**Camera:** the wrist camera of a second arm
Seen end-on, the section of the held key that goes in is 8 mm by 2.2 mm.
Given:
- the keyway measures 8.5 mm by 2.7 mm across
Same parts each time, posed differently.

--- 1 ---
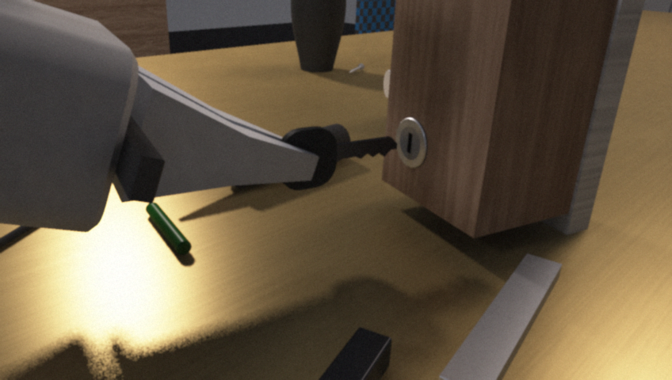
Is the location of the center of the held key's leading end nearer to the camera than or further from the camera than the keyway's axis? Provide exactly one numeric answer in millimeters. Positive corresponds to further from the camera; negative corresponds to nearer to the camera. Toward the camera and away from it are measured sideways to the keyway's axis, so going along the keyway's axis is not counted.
0

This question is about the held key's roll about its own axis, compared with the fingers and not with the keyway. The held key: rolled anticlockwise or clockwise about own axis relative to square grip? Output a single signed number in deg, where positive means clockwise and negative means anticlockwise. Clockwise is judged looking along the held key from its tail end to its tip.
0
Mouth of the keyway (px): (409, 143)
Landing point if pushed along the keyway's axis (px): (409, 143)
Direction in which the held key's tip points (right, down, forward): [0.87, -0.16, 0.46]

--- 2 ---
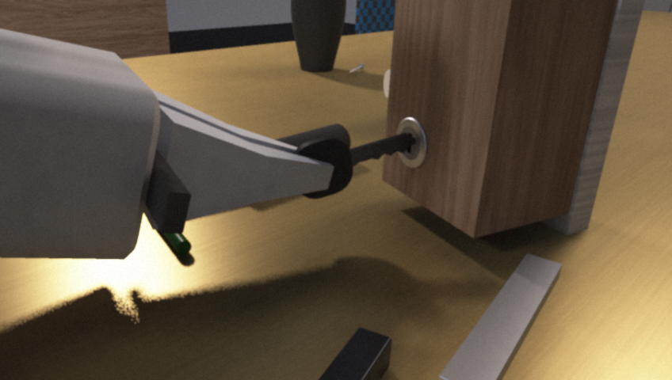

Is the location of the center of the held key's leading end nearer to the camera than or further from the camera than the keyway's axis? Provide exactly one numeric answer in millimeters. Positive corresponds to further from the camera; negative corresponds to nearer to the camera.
-4

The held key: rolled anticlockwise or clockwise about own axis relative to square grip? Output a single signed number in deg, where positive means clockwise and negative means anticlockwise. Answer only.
-1
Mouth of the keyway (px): (409, 143)
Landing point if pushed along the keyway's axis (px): (415, 140)
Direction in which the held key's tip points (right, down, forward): [0.93, -0.29, 0.24]

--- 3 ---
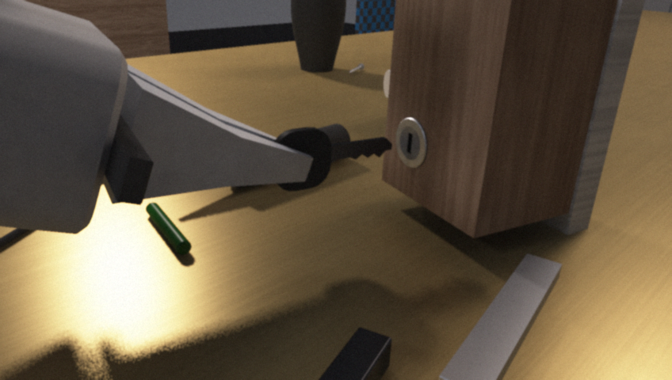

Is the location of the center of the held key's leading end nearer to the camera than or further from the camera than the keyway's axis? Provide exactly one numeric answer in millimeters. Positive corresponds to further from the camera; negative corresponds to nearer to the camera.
0

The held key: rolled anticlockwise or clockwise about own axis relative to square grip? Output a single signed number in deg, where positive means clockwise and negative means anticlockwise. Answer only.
0
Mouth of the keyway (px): (409, 143)
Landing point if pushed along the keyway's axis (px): (409, 143)
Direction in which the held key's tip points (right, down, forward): [0.87, -0.16, 0.46]

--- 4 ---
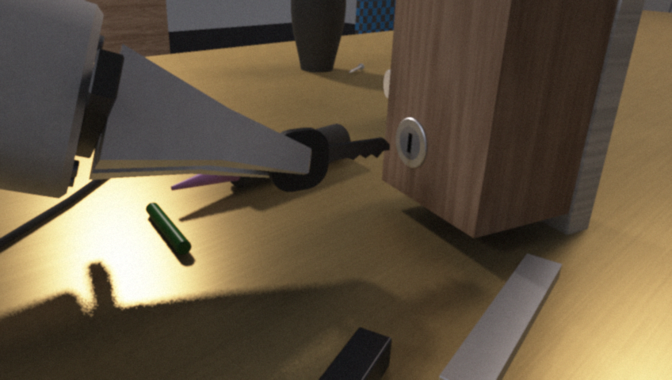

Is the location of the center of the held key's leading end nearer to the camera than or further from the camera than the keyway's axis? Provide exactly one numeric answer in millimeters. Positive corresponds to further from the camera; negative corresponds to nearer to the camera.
0

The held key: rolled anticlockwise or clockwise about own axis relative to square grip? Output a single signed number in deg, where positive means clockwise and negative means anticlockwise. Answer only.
+26
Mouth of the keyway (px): (409, 143)
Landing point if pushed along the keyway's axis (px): (409, 143)
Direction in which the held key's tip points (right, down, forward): [0.87, -0.16, 0.46]

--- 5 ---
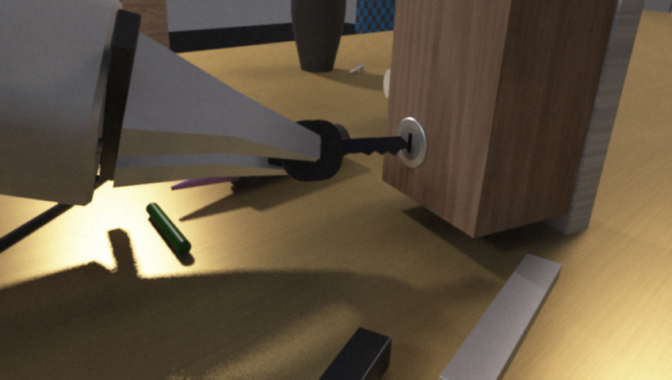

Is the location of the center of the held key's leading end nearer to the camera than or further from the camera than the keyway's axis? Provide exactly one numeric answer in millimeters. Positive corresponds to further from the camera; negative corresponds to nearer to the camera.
-2

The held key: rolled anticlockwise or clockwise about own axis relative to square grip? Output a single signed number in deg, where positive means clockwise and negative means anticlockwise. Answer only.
+24
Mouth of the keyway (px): (409, 143)
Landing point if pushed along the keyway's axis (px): (412, 144)
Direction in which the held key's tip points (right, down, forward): [0.95, -0.07, 0.30]
